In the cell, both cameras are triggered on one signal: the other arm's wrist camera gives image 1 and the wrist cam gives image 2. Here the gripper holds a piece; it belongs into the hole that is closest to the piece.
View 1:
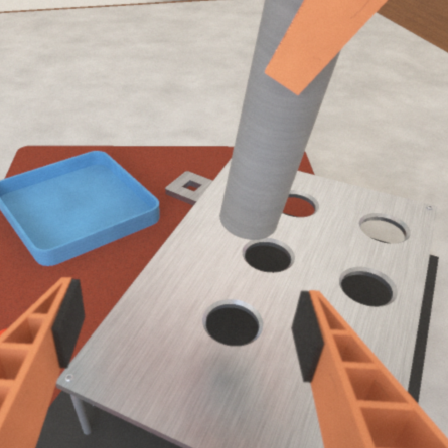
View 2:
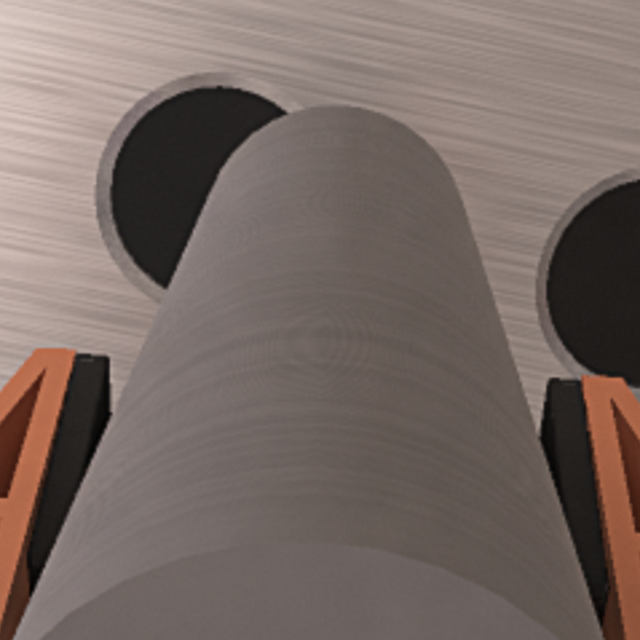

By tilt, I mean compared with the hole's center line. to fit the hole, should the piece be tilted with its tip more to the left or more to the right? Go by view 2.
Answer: left
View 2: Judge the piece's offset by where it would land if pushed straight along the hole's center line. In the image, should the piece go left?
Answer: Yes
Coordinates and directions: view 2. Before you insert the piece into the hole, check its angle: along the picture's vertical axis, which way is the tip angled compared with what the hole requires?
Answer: Up
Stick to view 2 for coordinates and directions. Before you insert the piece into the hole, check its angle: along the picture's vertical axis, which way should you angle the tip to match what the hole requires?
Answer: Down
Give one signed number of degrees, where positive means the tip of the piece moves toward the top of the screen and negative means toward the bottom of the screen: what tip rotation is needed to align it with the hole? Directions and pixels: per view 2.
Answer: -5
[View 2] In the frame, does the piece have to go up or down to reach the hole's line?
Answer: It has to go down in the frame.
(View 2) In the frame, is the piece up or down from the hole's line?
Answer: It's up from the line in the frame.
